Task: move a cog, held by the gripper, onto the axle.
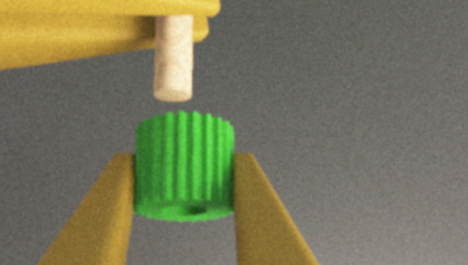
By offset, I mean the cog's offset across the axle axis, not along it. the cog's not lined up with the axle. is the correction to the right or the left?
to the left
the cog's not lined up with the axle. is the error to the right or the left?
to the right
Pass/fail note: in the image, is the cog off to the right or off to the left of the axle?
Off to the right
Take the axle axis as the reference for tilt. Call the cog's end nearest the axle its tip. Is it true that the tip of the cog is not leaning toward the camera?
Yes
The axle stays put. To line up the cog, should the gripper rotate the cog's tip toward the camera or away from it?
Rotate the tip 7° toward the camera.
